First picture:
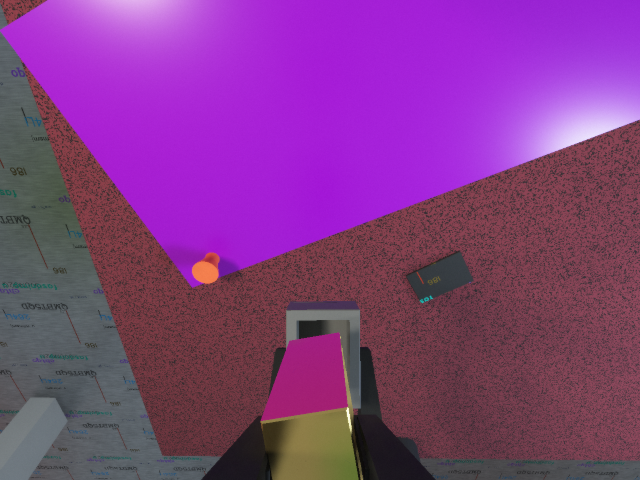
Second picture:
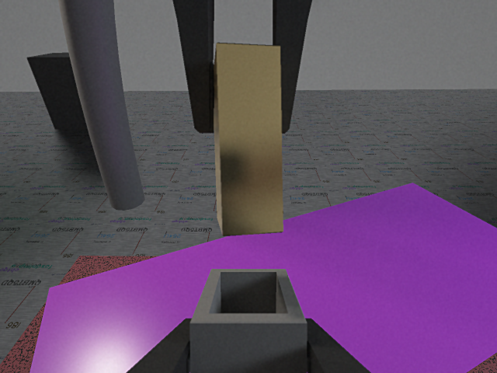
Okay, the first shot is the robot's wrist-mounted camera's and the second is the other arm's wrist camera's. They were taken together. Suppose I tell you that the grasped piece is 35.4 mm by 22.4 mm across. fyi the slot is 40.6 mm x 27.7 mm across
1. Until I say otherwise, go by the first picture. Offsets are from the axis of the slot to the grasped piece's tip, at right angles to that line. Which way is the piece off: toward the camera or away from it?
Toward the camera, 2.0 mm.
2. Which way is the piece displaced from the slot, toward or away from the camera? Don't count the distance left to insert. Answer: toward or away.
toward
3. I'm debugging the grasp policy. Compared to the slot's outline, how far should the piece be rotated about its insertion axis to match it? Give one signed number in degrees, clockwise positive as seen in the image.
10°
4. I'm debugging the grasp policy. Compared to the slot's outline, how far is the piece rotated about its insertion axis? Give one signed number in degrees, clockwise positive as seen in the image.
-10°
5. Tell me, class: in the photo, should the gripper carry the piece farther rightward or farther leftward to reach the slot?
It should carry it farther rightward.
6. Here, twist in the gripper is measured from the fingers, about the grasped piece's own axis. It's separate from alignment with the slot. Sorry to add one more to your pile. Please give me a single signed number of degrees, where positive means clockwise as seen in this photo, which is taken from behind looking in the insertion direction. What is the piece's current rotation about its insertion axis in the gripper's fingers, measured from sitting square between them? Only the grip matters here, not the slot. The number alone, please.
-10
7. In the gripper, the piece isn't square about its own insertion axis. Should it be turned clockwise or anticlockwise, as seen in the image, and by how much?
clockwise, 10°
